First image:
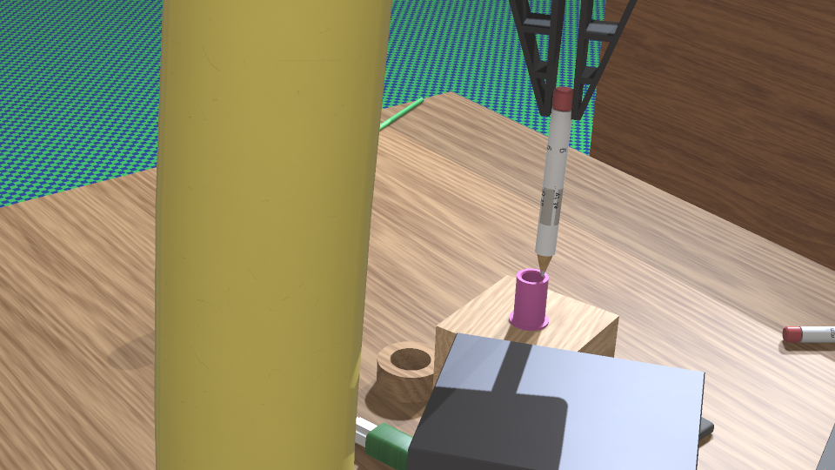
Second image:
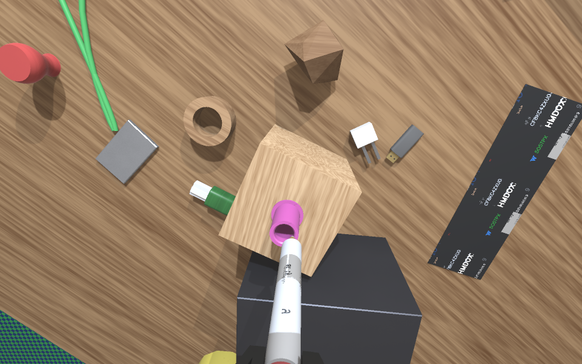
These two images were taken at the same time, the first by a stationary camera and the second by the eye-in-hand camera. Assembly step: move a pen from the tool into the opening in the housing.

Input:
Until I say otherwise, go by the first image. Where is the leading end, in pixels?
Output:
[542, 275]
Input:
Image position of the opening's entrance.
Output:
[532, 276]
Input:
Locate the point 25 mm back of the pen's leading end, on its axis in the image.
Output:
[548, 228]
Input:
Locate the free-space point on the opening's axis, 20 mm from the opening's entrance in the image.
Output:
[536, 239]
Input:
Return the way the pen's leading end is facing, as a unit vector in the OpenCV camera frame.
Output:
[-0.07, 0.91, 0.40]
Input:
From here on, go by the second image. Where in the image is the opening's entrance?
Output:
[284, 234]
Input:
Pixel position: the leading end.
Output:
[292, 236]
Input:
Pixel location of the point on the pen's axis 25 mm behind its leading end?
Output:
[290, 260]
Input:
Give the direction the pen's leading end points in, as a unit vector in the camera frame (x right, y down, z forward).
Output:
[0.04, -0.25, 0.97]
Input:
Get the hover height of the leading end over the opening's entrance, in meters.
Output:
0.001
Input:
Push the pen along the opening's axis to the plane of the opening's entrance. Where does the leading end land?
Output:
[292, 235]
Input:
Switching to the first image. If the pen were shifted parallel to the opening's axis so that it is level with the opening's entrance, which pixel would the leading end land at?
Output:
[542, 278]
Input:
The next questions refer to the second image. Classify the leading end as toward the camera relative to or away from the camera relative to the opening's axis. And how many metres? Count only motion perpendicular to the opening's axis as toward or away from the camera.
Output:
0.000 m
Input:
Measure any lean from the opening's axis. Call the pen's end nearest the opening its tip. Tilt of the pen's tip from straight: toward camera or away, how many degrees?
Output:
Away, 4°
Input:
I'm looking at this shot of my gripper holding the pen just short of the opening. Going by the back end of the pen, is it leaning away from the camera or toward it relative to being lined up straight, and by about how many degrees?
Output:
Toward the camera, 4°
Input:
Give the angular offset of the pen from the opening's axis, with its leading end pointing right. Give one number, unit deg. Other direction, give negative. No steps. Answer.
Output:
-1
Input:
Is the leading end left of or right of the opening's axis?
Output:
right
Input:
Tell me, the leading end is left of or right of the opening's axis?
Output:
right
